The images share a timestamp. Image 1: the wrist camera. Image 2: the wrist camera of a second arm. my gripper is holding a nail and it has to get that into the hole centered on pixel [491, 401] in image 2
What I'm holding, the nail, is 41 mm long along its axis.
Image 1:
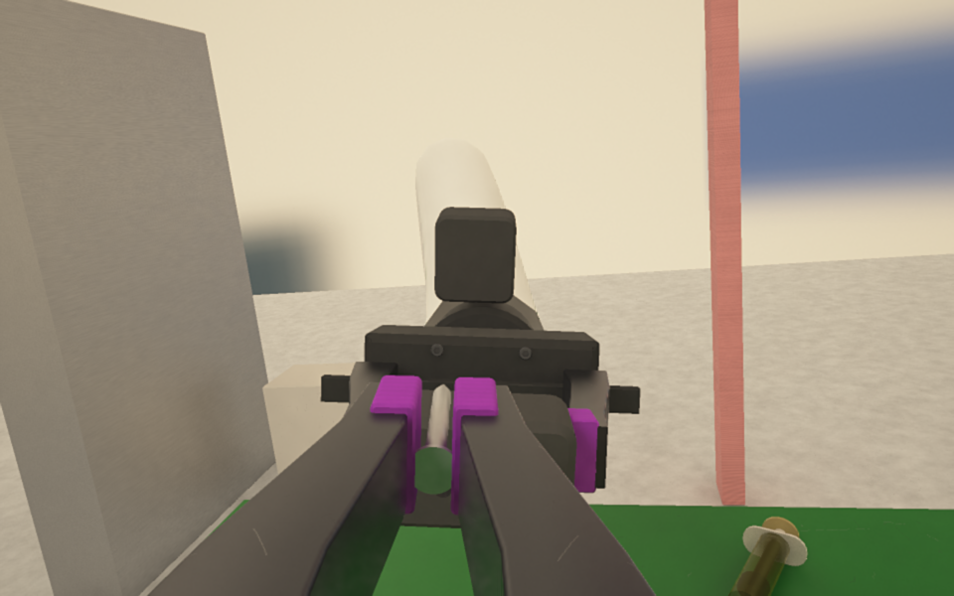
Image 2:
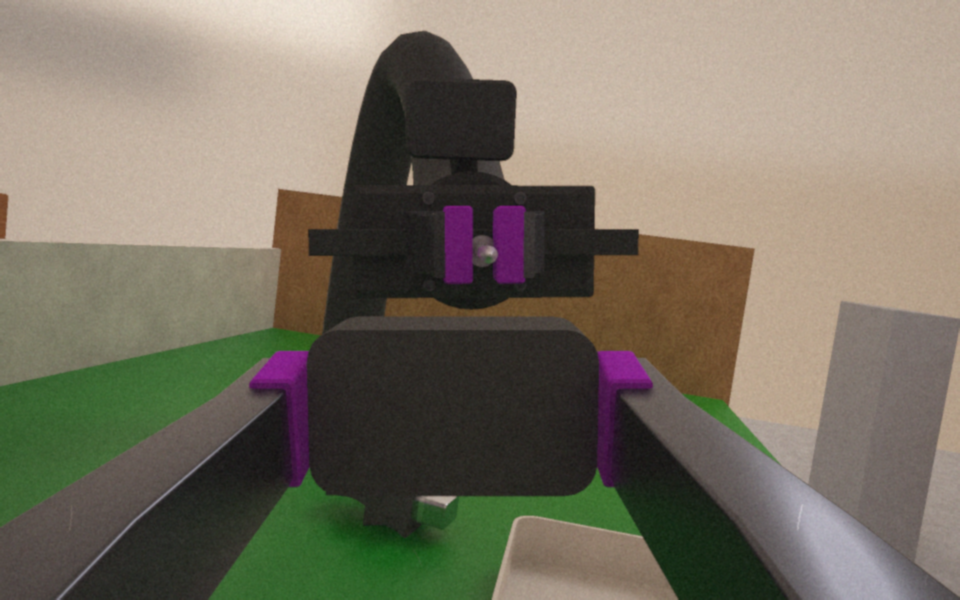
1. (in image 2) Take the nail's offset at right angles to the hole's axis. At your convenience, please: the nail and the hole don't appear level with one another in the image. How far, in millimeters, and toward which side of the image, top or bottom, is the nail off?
Toward the top, 29.8 mm

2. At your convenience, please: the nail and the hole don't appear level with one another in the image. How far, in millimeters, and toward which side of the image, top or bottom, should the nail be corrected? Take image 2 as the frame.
Toward the bottom, 29.8 mm

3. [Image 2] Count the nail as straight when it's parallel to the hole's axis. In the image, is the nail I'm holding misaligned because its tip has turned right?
Yes
